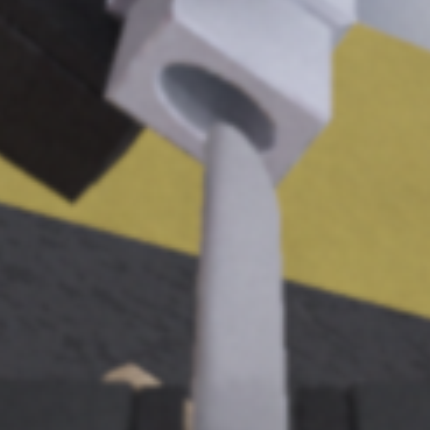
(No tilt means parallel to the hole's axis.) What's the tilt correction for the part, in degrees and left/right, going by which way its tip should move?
2° right

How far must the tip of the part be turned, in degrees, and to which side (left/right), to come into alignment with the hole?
2 degrees, right

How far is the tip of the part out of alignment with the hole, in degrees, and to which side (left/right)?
2 degrees, left

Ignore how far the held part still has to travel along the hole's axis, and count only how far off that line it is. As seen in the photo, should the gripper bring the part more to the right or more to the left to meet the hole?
It should bring it more to the left.

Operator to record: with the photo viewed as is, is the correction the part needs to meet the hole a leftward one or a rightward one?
Leftward

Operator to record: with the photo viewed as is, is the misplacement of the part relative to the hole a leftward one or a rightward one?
Rightward

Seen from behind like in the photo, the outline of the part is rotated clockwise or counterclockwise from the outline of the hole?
clockwise

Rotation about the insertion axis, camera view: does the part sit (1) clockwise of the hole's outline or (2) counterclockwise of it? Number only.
1
